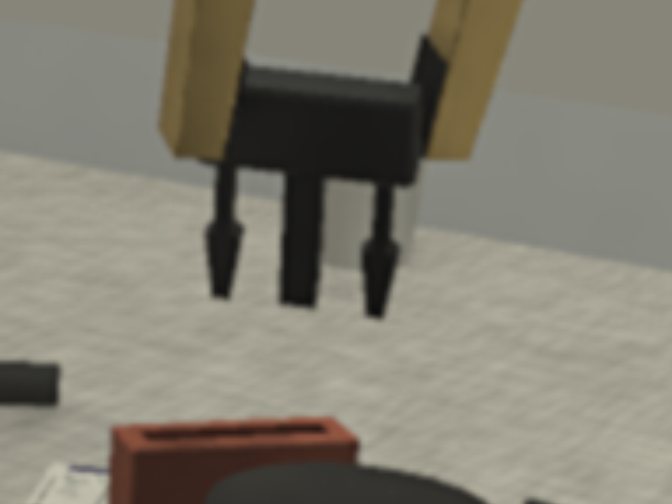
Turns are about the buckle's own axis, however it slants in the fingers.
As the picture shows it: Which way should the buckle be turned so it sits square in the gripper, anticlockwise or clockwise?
anticlockwise

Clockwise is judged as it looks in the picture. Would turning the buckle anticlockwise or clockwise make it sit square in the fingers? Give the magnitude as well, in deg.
26 degrees anticlockwise

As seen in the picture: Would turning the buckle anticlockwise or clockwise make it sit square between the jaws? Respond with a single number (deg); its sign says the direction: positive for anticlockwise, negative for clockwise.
26

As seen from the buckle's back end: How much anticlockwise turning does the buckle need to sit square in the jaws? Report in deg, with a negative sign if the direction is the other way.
26

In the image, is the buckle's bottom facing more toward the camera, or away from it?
away
